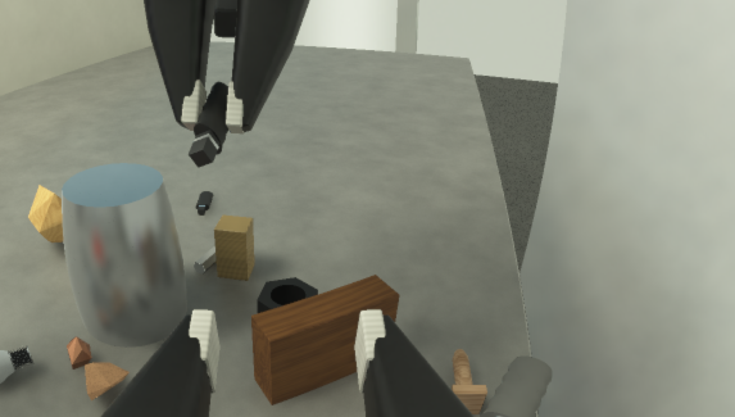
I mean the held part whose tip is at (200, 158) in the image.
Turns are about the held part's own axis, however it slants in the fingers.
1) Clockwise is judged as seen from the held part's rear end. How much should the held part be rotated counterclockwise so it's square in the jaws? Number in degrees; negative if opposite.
31
